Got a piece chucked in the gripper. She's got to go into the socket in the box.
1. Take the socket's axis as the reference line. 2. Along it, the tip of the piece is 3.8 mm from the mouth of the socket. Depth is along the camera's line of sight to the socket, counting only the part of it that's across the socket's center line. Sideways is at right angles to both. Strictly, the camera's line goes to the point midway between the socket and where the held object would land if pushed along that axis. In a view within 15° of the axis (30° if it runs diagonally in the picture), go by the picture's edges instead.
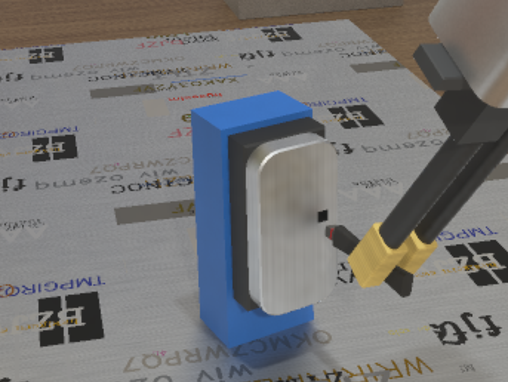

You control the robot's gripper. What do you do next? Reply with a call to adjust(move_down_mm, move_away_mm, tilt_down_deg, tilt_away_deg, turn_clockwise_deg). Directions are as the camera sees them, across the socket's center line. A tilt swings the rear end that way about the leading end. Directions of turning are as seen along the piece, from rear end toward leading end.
adjust(-2.9, -3.2, 0, 0, -9)
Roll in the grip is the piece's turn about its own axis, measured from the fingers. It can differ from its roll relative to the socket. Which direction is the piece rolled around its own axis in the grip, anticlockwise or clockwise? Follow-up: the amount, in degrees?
Unclear from this view: probably between 5° clockwise and 38° anticlockwise. I'd look again from closer, or from another side.
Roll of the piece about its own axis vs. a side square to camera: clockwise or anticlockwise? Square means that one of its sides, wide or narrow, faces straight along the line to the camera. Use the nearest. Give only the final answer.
anticlockwise
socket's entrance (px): (322, 216)
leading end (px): (328, 228)
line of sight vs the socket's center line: 42°
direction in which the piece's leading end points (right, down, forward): [-0.46, -0.26, 0.85]
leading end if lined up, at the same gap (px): (327, 219)
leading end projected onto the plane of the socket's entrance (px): (323, 225)
